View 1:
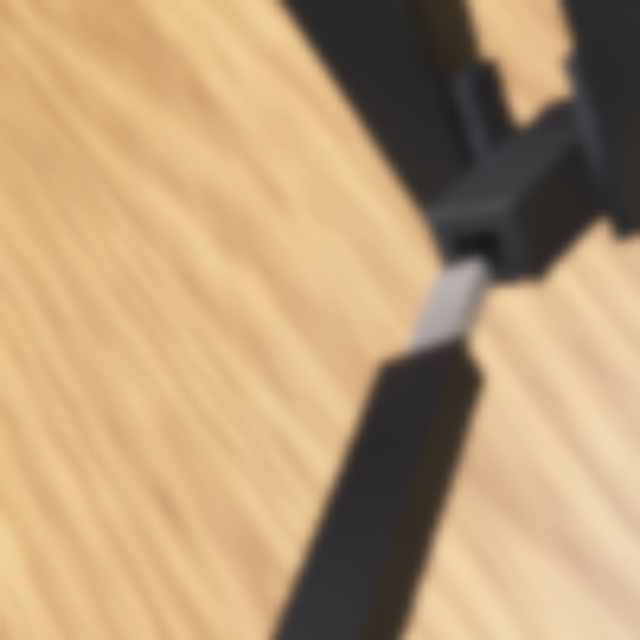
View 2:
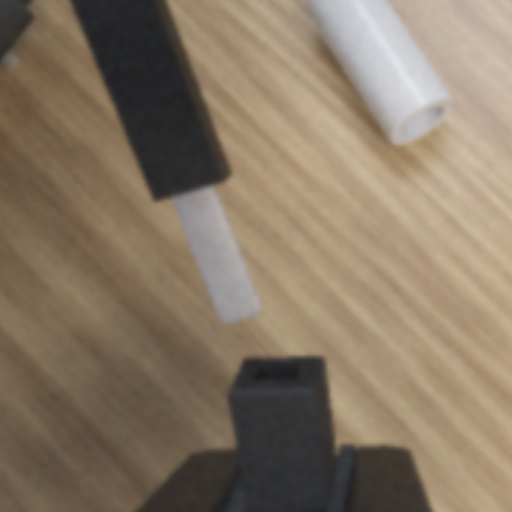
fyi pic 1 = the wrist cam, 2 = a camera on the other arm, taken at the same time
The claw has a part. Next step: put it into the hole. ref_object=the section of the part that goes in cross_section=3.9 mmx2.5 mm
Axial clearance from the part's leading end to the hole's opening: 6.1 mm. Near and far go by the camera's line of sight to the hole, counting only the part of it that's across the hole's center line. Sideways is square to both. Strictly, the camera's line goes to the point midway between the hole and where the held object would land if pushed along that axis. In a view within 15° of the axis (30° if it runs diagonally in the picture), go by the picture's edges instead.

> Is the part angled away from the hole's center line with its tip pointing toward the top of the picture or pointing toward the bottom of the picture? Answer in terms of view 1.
up
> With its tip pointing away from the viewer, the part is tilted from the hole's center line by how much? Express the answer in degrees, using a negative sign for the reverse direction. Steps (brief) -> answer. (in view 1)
Tip at [465, 279]
30 mm back along its center line: [376, 531]
If it were straight, that would be at [243, 498]
The difference has a component of 55.6 px toward the viewer
At about 12.02 px/mm, that's 55.6 / 12.02 = 4.6 mm
Its back end leans asin(4.6 / 30) = 9° that way, so its tip points away from the viewer
Answer: 9
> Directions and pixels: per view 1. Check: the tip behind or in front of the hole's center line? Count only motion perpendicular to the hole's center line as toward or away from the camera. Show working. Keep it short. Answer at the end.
View 1: tip at [465, 279], hole at [479, 250]
View 2: tip at [244, 315], hole at [277, 371]
Let g be the gap along the axis, d the offset away from view 1's camera, and s the offset downward in view 1
s ≈ 0.8 mm
In view 1 it looks 2.1 mm out along the axis: 0.6 g + 0.8 d = 2.1
In view 2 it looks 5.4 mm out along the axis: 0.87 g + 0.13 d + 0.47 s = 5.4
Solving: g = 6.1 mm, d = -1.9 mm
Answer: in front
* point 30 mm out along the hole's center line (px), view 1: [269, 454]
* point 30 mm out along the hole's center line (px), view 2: [227, 37]
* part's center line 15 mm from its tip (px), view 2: [180, 153]
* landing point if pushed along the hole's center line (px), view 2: [254, 373]
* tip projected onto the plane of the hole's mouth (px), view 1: [502, 243]
